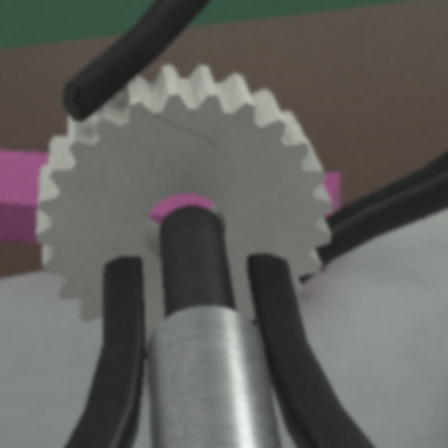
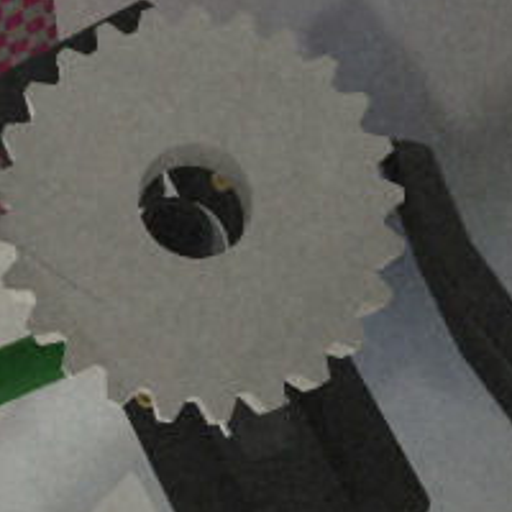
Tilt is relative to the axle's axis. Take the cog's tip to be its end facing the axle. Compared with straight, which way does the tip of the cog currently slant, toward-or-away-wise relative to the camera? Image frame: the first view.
Toward the camera
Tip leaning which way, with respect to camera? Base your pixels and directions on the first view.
Toward the camera.
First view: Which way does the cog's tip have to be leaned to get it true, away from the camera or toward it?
Away
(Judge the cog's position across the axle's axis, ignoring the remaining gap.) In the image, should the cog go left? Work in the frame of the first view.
No
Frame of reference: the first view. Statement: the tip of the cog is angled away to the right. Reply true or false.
true
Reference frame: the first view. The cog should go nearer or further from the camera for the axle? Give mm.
Nearer, 3 mm.
